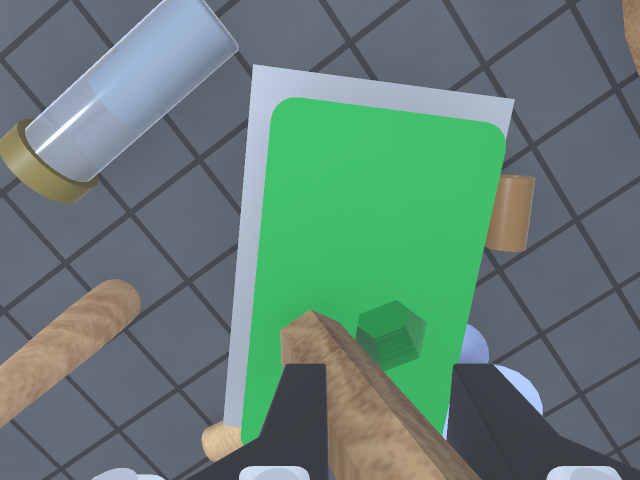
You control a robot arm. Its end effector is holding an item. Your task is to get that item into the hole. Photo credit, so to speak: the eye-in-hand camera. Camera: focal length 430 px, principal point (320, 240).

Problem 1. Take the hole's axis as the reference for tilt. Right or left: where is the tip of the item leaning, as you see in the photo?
left

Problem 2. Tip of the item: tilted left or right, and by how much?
Left by 18°

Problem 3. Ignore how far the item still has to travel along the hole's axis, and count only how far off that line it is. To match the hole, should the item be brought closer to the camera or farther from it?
Farther

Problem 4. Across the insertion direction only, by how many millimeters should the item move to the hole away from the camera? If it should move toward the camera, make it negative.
+3.2 mm

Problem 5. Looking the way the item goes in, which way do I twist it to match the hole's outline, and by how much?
Clockwise, 7°

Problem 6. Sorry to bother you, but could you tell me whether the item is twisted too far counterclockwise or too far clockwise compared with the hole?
Counterclockwise

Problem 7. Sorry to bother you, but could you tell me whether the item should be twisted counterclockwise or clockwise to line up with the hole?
Clockwise

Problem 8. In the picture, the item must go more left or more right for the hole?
More right
